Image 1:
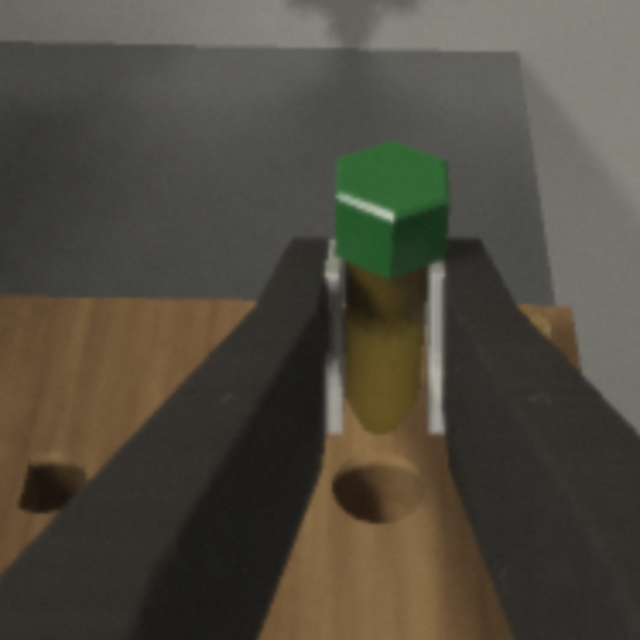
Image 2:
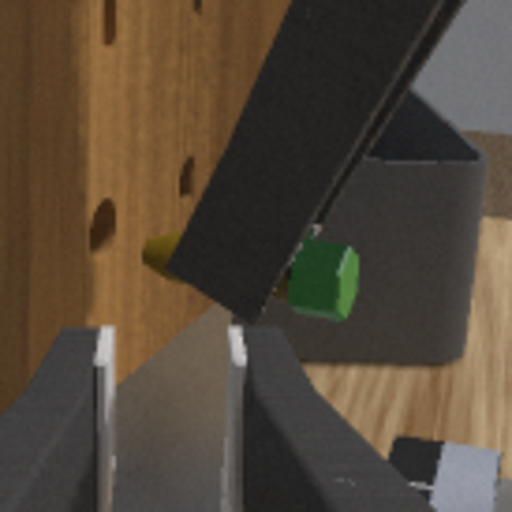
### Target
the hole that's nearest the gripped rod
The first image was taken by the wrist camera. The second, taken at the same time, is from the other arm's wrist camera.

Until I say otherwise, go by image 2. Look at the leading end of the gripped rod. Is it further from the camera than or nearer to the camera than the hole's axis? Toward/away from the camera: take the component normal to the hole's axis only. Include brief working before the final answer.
Image 2: tip at [147, 251], hole at [103, 229]
Image 1: tip at [379, 420], hole at [378, 487]
Let g be the gap along the axis, d the offset away from image 2's camera, and s the offset downward in image 2
s ≈ 2.5 mm
In image 2 it looks 8.2 mm out along the axis: 0.91 g + 0.4 d = 8.2
In image 1 it looks -0.2 mm across the axis (right is positive): -0.95 d + 0.3 s = -0.2
Solving: g = 8.6 mm, d = 1.0 mm
Answer: Further
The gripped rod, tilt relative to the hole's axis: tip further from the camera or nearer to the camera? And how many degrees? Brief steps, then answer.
If it were straight, the gripped rod would be seen about 68° from end-on
It's seen about 67° from end-on
Its back end leans 68 - 67 = 1° nearer to the camera, so its tip points further from the camera
Answer: 1° further
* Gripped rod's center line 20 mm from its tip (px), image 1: [386, 294]
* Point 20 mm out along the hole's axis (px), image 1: [382, 366]
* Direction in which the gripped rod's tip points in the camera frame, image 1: [-0.04, 0.79, 0.61]
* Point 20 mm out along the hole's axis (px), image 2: [209, 247]
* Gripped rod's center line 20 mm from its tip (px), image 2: [255, 269]
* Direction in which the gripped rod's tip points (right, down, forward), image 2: [-0.92, -0.15, 0.37]
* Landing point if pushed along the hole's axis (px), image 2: [102, 244]
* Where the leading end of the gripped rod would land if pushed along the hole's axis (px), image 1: [377, 469]
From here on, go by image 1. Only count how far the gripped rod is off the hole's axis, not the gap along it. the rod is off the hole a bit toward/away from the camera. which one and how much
away, 2.7 mm
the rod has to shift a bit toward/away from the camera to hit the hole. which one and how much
toward, 2.7 mm
